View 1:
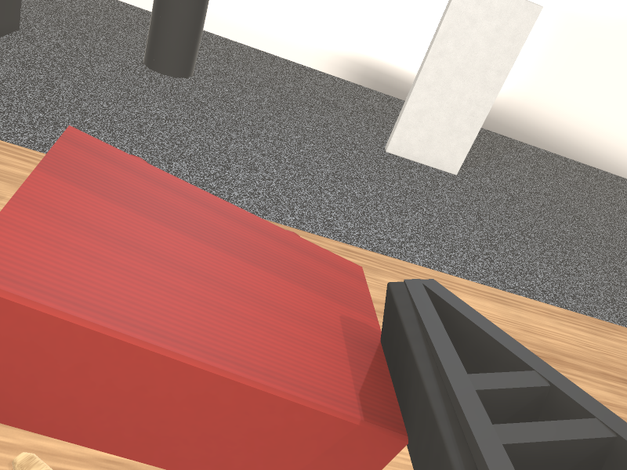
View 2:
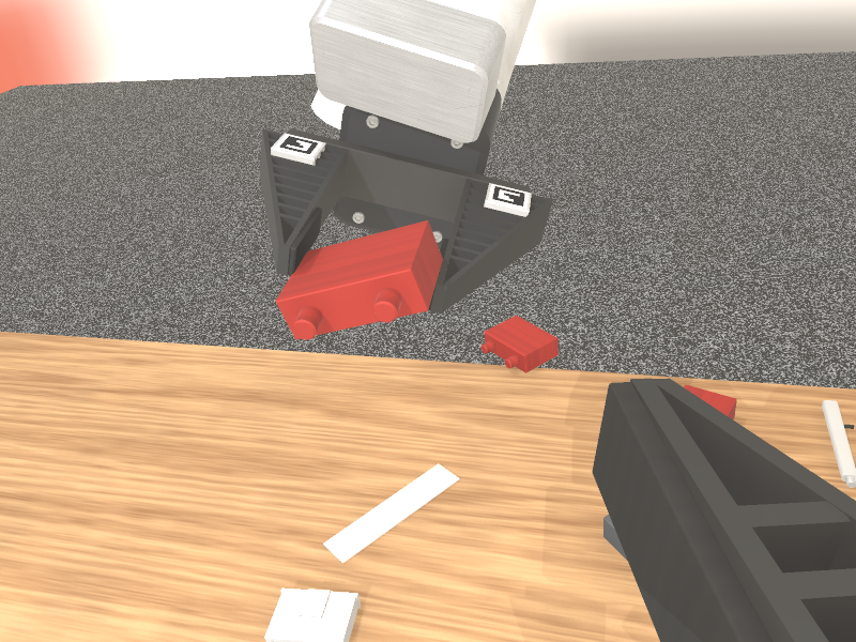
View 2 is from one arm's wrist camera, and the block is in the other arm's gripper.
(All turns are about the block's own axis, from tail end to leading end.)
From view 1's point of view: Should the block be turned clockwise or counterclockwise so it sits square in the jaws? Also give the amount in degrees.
30° counterclockwise
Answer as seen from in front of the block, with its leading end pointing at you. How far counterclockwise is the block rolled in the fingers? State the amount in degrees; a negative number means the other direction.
30
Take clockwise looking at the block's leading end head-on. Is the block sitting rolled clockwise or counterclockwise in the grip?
Counterclockwise
